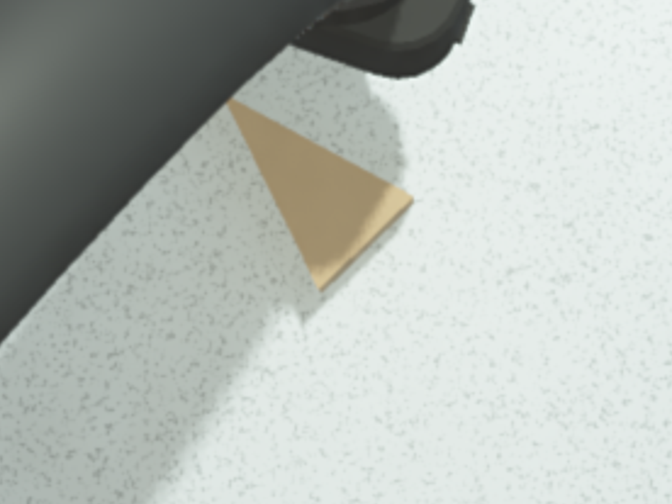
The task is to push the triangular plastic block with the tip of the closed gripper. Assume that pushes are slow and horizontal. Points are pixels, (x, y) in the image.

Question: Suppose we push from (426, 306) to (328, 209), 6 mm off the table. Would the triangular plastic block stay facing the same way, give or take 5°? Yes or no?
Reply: Yes
